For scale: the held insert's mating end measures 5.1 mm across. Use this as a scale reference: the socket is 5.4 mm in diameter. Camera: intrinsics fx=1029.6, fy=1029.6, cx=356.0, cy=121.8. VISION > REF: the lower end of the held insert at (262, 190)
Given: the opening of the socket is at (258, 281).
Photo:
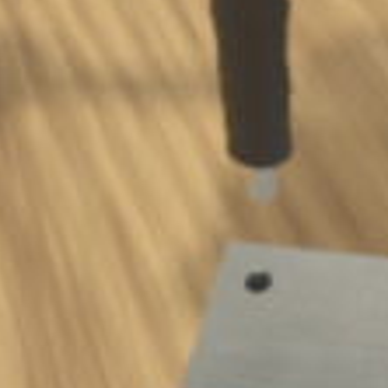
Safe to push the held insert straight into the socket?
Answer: Not yet. Tilt the held insert's top 3.8° to the left and 7.1° away from the viewer, pivoting on its tip. Move the held insert 4.1 mm to the left. Then slide it straight in.
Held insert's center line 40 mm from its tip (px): (251, 36)
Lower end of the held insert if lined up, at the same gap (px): (239, 195)
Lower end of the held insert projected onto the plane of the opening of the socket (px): (278, 276)
